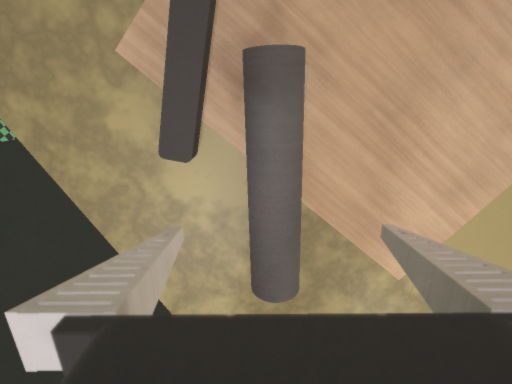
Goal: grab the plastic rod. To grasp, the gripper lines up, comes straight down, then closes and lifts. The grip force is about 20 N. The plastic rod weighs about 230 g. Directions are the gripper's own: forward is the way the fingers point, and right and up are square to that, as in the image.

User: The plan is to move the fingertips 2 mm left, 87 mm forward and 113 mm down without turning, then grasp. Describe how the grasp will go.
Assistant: The fingers miss it, and close on air.
